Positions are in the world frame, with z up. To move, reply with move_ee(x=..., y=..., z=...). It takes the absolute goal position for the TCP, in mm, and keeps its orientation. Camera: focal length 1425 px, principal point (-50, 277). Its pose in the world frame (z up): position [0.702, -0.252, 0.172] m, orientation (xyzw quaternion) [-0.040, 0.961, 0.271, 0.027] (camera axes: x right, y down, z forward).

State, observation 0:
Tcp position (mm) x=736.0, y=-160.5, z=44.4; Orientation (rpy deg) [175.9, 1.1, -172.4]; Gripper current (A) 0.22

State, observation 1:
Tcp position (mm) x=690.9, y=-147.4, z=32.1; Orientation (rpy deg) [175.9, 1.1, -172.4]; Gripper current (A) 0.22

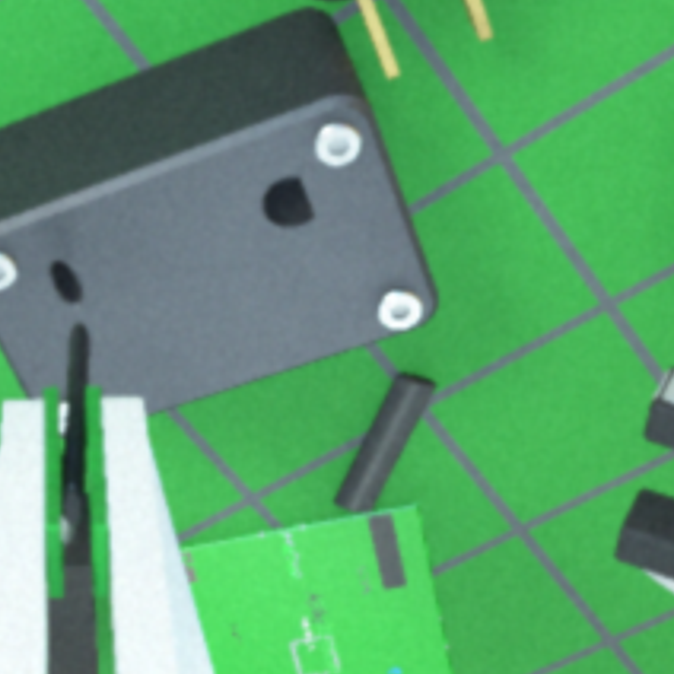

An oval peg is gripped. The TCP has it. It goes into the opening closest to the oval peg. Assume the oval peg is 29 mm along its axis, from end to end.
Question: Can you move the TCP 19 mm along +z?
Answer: move_ee(x=690.9, y=-147.4, z=51.1)
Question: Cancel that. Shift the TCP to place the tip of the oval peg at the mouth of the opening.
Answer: move_ee(x=692.9, y=-149.2, z=21.2)
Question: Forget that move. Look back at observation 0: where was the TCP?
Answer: x=736.0, y=-160.5, z=44.4
